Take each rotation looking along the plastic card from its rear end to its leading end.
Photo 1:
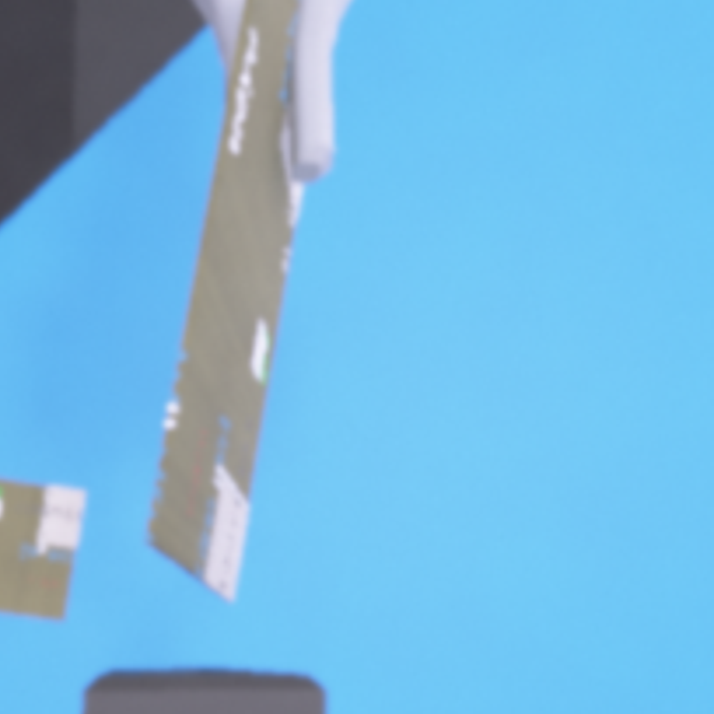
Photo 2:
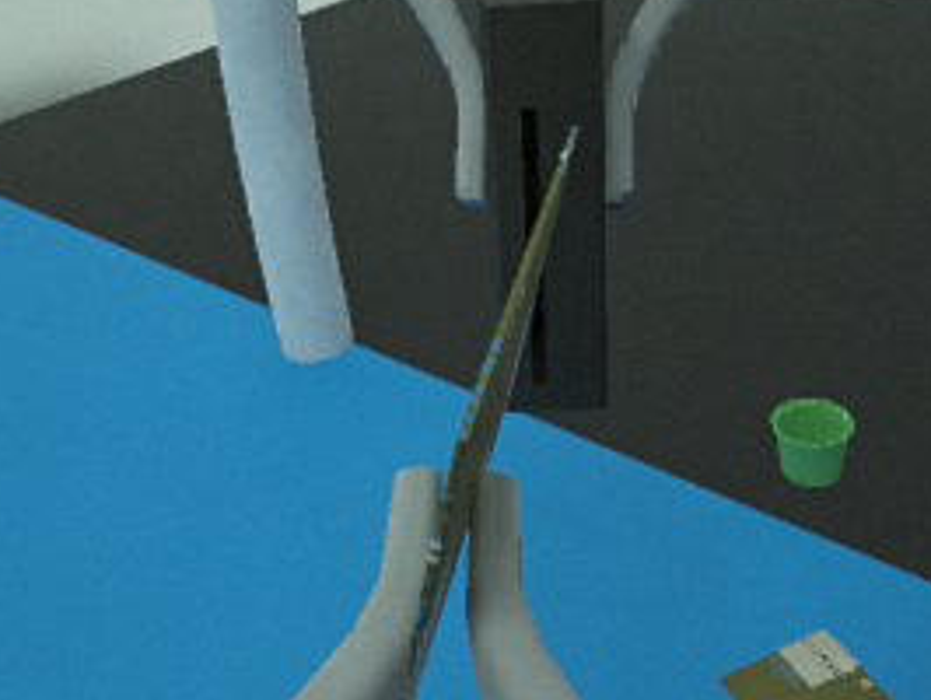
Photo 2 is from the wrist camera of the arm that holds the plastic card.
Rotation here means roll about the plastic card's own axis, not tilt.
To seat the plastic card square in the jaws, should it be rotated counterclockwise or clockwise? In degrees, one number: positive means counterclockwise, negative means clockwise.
7.9
